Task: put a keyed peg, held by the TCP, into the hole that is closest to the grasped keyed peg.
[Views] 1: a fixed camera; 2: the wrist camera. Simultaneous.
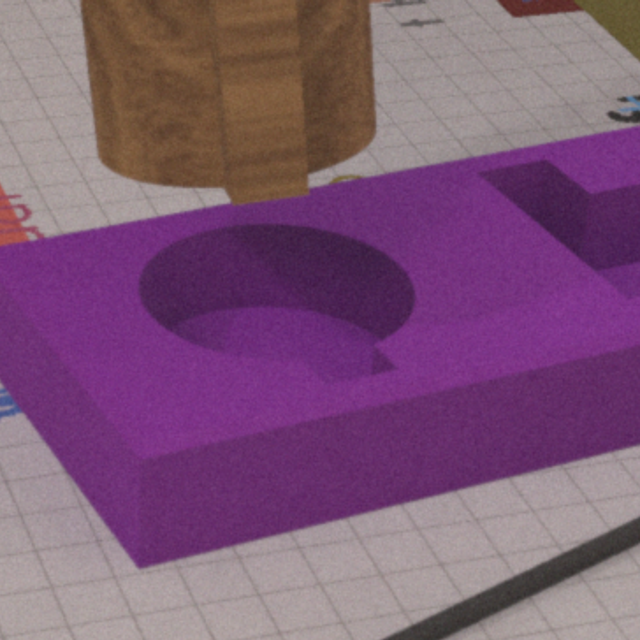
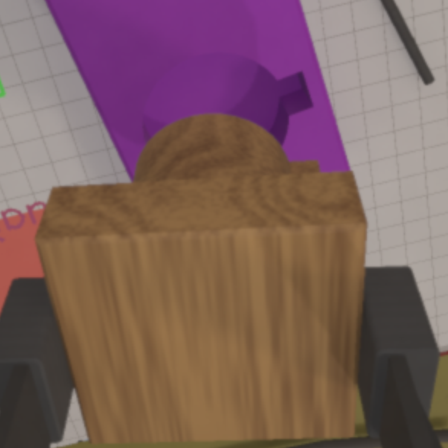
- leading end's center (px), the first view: (236, 137)
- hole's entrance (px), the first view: (276, 289)
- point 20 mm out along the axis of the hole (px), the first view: (283, 169)
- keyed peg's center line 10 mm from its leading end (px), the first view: (230, 71)
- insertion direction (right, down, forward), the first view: [-0.03, 0.79, 0.61]
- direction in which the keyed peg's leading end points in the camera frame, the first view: [0.08, 0.85, 0.51]
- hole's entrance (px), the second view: (216, 123)
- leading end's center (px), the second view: (212, 182)
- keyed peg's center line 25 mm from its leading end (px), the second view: (211, 242)
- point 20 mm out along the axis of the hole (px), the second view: (225, 153)
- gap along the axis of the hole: 2.33 cm
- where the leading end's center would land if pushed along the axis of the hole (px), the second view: (203, 145)
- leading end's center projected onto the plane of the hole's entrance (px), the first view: (231, 277)
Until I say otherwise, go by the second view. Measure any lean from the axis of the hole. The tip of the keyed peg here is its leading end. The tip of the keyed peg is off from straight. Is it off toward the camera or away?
toward
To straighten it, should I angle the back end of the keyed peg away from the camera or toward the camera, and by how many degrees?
Toward the camera, 4 degrees
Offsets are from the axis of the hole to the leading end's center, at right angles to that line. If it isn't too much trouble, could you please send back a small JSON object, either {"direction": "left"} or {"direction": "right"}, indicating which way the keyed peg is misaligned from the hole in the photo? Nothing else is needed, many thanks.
{"direction": "left"}
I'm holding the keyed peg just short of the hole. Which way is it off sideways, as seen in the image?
Left.
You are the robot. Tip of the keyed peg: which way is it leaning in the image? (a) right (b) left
a
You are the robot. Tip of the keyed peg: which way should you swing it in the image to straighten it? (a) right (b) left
b
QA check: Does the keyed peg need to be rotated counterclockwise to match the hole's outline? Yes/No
Yes
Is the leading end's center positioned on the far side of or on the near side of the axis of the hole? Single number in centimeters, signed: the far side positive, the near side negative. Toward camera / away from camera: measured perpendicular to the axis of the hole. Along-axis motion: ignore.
0.56
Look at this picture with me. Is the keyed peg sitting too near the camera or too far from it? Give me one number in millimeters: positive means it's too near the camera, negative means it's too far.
-5.6 mm
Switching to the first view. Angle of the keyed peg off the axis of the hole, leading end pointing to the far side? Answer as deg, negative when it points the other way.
-6
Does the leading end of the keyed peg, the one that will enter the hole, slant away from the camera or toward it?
toward
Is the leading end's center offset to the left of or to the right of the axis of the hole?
left
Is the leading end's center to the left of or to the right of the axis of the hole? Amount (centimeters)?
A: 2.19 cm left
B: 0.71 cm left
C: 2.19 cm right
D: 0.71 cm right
B
